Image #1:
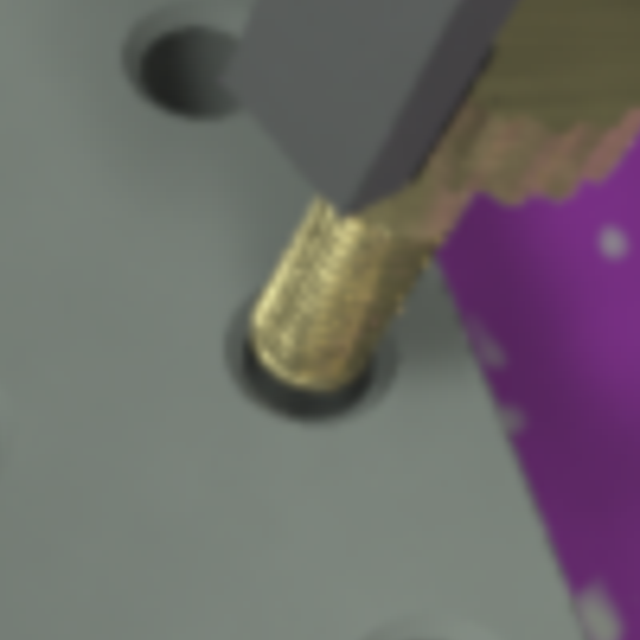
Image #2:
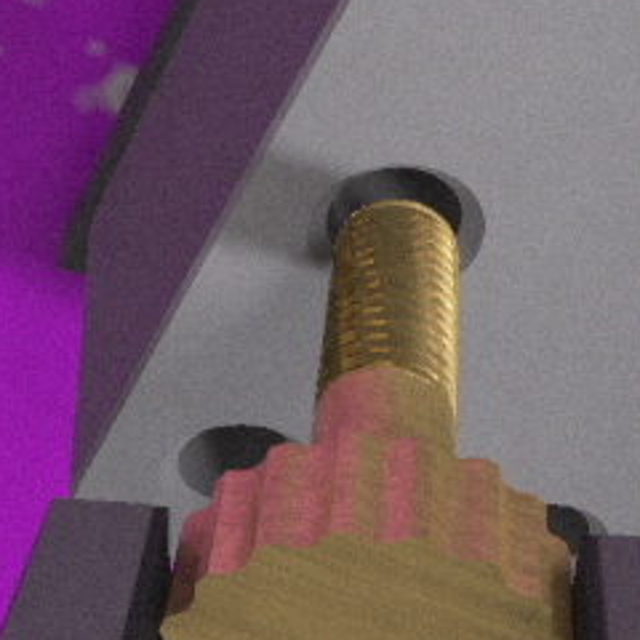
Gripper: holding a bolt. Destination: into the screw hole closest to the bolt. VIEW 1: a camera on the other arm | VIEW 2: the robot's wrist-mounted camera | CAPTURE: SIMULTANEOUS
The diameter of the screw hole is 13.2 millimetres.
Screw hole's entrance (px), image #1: (311, 351)
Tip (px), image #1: (307, 338)
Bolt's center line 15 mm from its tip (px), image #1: (358, 254)
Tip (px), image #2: (397, 248)
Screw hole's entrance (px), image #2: (396, 234)
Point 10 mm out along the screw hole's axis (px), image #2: (405, 306)
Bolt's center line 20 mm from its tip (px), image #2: (387, 377)
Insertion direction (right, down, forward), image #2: [-0.11, -0.67, 0.73]
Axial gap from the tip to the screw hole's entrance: 1.2 mm
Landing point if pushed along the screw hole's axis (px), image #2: (395, 240)
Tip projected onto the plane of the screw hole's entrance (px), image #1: (306, 345)
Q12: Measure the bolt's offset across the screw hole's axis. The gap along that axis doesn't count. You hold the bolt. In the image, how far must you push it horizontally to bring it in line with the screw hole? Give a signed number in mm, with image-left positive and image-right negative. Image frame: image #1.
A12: -0.6 mm
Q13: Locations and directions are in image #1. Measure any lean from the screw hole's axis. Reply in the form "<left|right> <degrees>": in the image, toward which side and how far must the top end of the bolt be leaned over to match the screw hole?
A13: left 11
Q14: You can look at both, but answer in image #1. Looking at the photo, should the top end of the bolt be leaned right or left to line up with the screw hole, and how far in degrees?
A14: Left, 11°
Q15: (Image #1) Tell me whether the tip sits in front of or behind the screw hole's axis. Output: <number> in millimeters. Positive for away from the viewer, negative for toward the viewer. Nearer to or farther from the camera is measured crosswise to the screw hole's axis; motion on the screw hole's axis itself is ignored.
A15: 0.5
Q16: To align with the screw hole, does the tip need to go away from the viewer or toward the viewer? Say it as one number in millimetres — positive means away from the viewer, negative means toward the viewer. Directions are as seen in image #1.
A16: -0.5
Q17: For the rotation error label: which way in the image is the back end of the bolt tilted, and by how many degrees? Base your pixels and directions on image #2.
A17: Left, 6°
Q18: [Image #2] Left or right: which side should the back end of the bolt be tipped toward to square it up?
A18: Right
